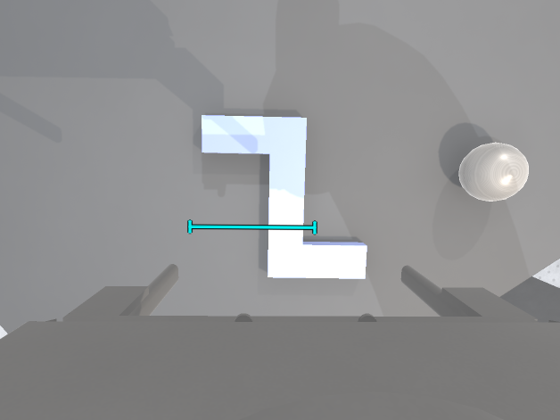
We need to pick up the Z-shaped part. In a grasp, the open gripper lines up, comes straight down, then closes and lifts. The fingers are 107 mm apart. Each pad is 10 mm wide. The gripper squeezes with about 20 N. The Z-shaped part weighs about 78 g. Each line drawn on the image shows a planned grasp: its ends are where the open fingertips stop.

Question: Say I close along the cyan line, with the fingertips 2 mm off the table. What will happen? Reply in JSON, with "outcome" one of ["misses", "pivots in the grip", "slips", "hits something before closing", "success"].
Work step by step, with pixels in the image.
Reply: Open fingertips: (189, 226) and (314, 227)
Way in: clear.
The fingers overlap it by 10 mm from their tips.
Width at the pads: 30 mm
Once gripped, the pads press on it about 10° from head-on.
Weight: about 78 g
Center of mass: (286, 199), 24 mm horizontally from the middle of where it's gripped
The pads can hold that.
Answer: {"outcome": "success"}
